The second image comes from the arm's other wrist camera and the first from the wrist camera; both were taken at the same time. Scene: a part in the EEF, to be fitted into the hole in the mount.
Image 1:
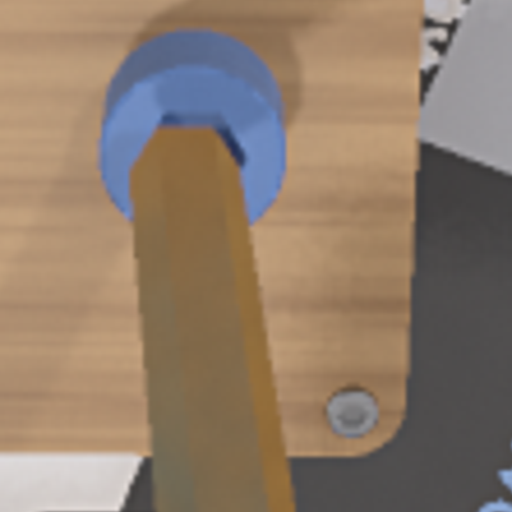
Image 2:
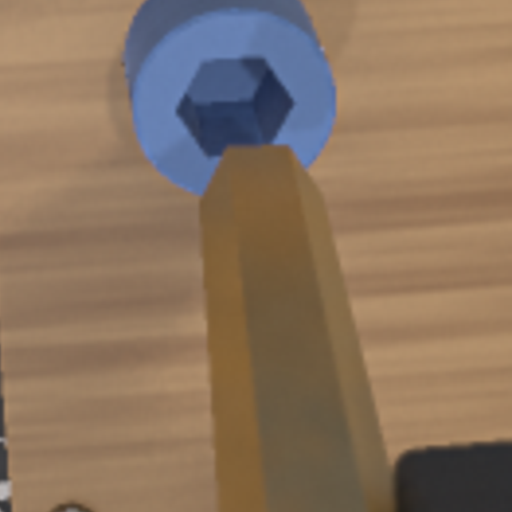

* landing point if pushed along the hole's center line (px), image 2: [244, 140]
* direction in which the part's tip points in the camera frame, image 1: [-0.07, -0.54, 0.84]
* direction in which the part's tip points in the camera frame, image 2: [0.02, -0.12, 0.99]
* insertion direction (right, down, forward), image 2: [-0.05, -0.25, 0.97]

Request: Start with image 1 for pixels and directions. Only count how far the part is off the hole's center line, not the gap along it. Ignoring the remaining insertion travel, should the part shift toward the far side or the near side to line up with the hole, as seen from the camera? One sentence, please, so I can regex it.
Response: It should shift toward the far side.

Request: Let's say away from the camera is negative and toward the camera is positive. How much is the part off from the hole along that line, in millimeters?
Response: +3 mm
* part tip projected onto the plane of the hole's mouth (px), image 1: [185, 126]
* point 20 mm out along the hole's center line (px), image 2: [263, 208]
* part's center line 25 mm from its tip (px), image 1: [201, 311]

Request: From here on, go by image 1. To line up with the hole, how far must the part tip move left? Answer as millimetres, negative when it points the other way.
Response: -1
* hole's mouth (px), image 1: [192, 158]
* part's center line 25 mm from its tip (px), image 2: [277, 304]
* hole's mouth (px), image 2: [235, 107]

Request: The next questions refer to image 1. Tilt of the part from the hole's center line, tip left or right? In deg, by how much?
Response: 4.0° left

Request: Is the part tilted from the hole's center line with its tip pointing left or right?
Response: left
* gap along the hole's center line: 11 mm
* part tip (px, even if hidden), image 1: [183, 167]

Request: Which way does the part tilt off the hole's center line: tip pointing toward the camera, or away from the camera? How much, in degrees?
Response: 7.7° toward

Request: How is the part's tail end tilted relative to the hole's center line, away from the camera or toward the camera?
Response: away
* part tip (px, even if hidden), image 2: [260, 195]
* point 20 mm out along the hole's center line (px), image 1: [191, 236]
